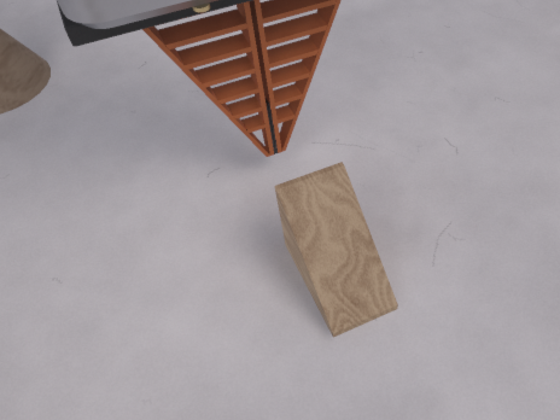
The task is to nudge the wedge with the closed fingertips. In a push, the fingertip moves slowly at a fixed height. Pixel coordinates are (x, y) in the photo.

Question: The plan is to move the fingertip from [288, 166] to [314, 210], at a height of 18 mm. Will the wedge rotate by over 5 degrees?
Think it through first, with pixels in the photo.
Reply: In the photo, it goes mostly down.
The center of mass is at [330, 245]. Projected to the push's height, it's at [330, 234].
The push's line passes through the center of mass.
Pushing down, through the center of mass, slides it with almost no turn.
Answer: No.
